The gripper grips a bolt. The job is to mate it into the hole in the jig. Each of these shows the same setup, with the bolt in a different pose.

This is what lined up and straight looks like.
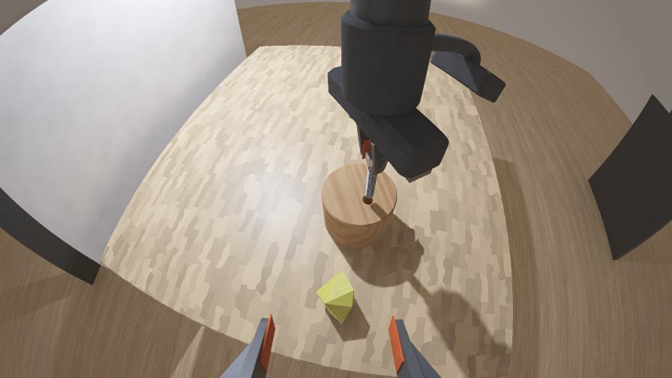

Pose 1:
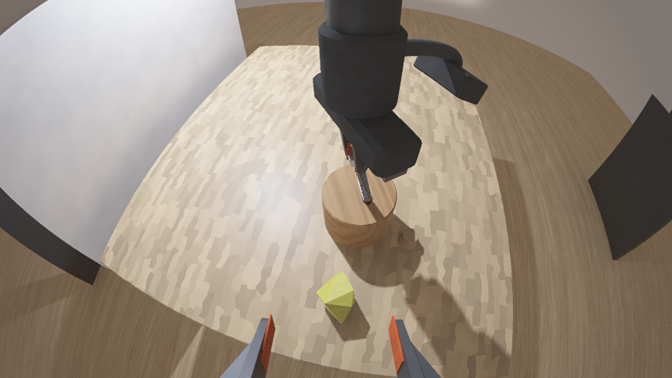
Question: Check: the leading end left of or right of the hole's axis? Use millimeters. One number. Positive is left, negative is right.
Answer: 1.3
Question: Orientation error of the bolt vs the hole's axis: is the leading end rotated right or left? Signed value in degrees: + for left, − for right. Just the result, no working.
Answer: -15
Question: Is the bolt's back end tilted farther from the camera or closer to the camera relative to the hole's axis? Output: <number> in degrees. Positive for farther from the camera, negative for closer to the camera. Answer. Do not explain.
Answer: 5
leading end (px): [367, 198]
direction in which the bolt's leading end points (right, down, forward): [0.25, 0.66, 0.71]

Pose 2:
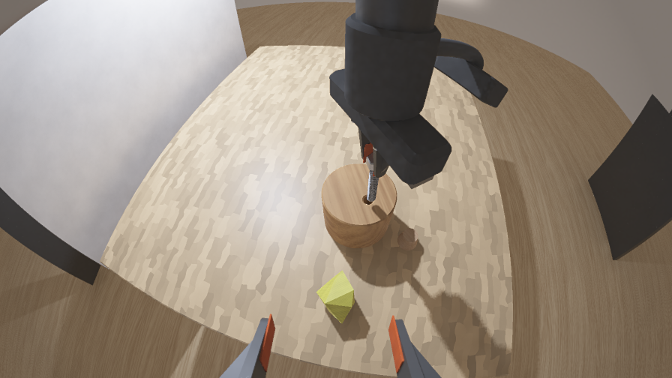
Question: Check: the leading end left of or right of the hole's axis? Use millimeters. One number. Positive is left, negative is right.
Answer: -3.0
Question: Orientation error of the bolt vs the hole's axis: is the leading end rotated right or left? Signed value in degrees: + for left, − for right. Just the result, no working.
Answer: -2
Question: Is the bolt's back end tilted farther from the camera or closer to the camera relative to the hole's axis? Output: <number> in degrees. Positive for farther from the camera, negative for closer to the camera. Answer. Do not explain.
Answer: 0
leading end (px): [371, 198]
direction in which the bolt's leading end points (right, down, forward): [0.05, 0.59, 0.81]

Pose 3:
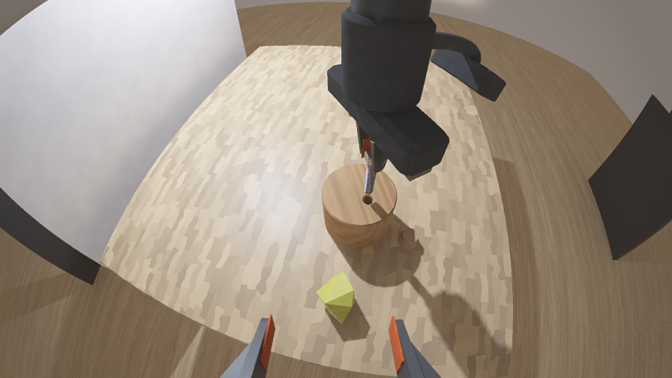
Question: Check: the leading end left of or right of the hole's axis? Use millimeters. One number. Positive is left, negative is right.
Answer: 1.6
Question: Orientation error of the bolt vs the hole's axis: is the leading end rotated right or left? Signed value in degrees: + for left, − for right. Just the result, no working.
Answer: 1
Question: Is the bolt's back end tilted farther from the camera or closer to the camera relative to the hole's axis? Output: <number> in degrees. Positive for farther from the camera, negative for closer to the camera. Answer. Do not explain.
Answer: -3
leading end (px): [368, 191]
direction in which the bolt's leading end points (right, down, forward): [0.02, 0.53, 0.85]

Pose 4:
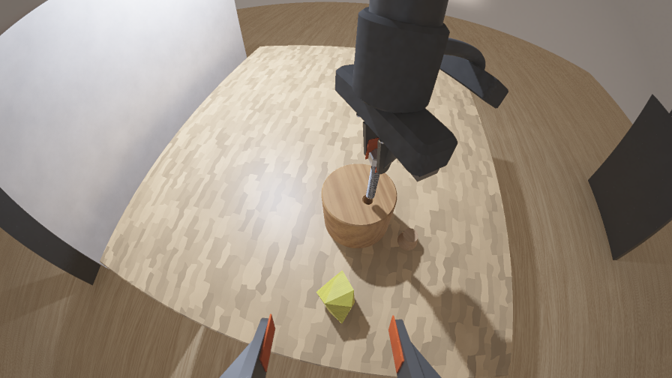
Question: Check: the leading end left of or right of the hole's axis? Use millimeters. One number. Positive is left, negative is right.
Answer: -1.4
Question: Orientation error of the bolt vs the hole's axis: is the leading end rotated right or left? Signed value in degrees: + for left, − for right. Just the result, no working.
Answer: 2
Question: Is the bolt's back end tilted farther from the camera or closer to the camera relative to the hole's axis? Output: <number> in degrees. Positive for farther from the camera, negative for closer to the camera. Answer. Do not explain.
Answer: 1
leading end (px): [370, 195]
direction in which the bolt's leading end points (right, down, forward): [-0.01, 0.60, 0.80]

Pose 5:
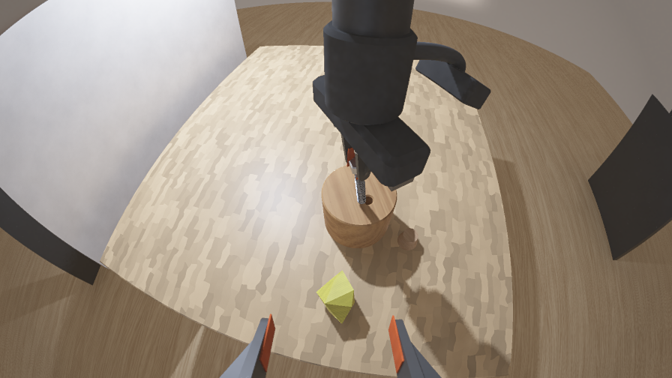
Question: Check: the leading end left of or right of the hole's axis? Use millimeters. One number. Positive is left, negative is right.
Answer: 7.2
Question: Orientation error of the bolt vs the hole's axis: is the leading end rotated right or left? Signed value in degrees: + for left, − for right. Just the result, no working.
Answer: -6
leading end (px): [361, 200]
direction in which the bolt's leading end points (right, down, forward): [0.13, 0.59, 0.80]

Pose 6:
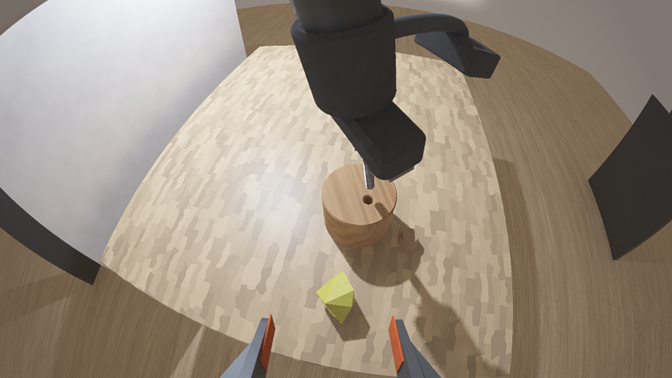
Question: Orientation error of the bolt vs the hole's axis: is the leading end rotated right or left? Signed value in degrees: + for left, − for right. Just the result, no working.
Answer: -8
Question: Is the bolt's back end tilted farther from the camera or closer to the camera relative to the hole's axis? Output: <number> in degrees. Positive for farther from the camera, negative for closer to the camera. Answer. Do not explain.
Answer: -3
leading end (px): [370, 186]
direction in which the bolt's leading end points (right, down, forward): [0.16, 0.55, 0.82]

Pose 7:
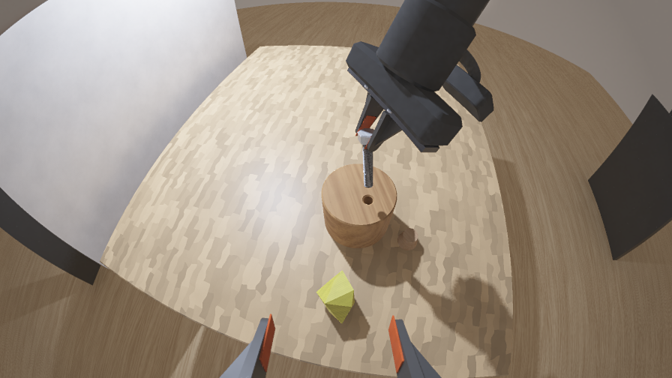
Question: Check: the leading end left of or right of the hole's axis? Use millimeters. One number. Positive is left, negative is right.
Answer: 2.2
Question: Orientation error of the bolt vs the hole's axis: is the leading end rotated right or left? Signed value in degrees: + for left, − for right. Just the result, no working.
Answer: -7
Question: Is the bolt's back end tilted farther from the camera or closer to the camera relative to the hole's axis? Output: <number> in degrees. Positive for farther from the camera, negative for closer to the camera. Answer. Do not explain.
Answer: 10
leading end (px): [368, 185]
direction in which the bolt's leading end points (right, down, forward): [0.10, 0.73, 0.68]
